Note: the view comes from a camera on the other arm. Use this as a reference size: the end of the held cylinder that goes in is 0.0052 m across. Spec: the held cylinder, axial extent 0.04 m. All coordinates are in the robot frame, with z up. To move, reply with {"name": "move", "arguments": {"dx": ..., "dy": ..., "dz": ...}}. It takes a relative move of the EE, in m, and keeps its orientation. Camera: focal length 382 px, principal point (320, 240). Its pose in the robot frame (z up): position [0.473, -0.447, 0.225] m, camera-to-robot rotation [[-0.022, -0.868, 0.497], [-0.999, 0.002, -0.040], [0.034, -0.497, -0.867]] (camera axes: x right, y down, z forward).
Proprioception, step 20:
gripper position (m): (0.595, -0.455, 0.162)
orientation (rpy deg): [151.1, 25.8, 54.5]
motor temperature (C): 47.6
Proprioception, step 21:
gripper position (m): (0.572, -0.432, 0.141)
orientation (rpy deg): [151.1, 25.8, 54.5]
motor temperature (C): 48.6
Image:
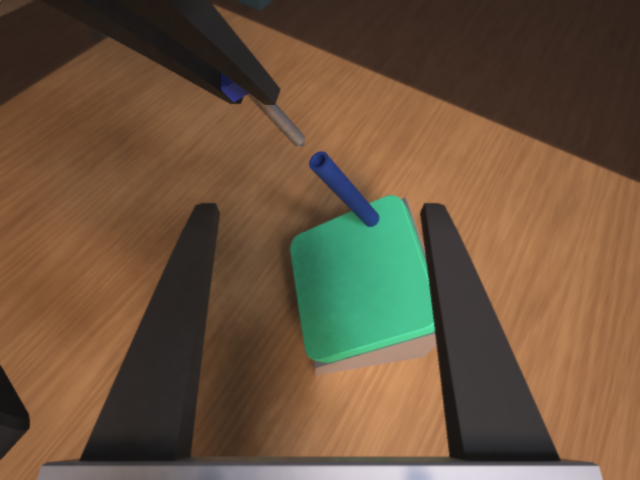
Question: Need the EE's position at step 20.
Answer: (0.595, -0.455, 0.162)
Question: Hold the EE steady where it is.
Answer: {"name": "move", "arguments": {"dx": 0.000, "dy": 0.000, "dz": 0.000}}
